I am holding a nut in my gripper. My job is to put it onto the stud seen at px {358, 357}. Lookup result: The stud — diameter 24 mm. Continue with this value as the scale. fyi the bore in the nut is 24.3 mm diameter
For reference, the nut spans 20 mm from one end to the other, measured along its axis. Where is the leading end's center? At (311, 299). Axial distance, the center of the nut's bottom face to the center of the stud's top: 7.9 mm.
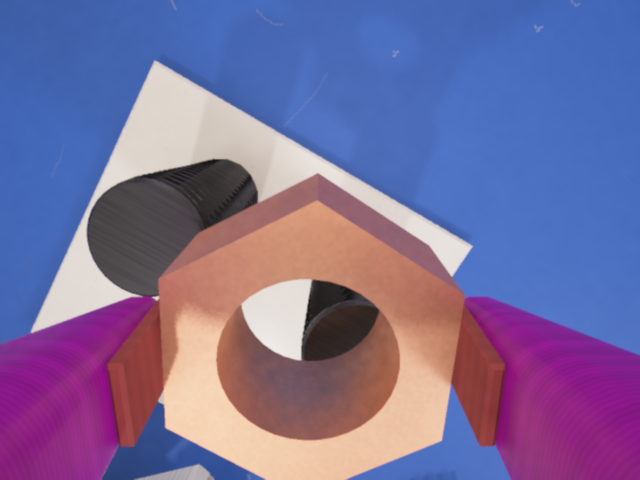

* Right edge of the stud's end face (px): (414, 357)
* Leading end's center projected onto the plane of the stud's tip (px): (313, 285)
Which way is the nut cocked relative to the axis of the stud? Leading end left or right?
Left
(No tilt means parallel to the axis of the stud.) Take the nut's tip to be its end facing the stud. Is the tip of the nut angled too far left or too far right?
Too far left
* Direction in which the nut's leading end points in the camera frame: [0.00, -0.30, 0.95]
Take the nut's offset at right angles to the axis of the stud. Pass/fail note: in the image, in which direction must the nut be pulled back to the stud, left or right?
Right
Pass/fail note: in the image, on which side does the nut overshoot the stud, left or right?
Left
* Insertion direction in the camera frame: [0.03, -0.23, 0.97]
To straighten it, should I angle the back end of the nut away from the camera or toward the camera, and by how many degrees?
Toward the camera, 4.1 degrees
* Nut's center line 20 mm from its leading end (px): (308, 363)
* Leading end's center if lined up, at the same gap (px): (361, 377)
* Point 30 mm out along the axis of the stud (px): (369, 462)
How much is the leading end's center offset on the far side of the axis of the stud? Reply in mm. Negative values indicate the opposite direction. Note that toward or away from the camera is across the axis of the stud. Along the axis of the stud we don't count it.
-15
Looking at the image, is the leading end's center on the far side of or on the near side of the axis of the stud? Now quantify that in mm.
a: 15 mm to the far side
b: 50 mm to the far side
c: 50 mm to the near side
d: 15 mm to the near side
d
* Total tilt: 4.5°
